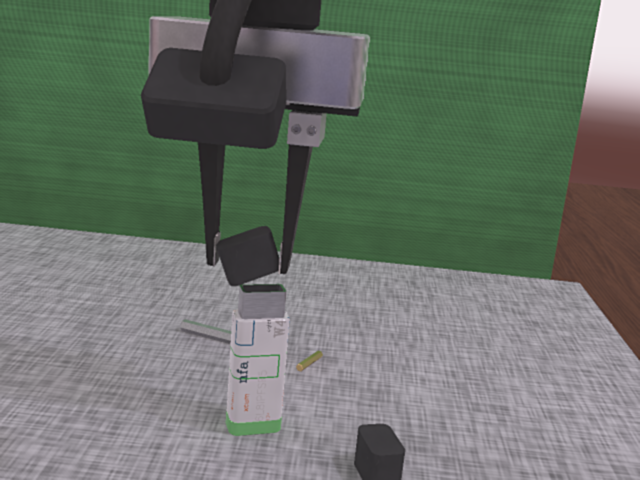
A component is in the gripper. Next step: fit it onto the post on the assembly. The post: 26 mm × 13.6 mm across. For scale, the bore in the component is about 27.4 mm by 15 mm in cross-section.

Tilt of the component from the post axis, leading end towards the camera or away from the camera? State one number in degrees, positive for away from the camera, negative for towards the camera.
2
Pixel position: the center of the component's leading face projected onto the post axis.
[263, 276]
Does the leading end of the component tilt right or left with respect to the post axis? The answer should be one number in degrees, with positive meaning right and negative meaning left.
20
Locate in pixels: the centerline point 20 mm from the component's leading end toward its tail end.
[244, 242]
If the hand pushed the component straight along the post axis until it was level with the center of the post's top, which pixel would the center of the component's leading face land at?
[253, 285]
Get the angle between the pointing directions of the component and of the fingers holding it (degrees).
20 deg
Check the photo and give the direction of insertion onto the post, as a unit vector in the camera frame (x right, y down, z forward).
[-0.09, 0.96, 0.28]
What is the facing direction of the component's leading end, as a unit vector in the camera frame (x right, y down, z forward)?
[0.26, 0.91, 0.32]
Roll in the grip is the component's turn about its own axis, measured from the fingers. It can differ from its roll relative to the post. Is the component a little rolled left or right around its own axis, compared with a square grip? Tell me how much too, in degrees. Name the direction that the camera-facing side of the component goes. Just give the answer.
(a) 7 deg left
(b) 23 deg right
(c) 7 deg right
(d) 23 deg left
b
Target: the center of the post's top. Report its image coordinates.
[262, 288]
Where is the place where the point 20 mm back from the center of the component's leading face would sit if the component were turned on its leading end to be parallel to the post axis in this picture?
[256, 241]
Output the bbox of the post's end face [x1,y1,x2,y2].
[238, 283, 287, 292]
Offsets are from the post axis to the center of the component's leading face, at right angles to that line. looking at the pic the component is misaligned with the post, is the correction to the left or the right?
to the right
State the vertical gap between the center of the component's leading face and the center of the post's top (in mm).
7.3 mm
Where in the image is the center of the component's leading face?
[254, 274]
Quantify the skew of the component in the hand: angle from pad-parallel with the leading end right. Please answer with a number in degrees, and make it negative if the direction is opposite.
20
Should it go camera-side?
Yes.
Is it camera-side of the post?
No.
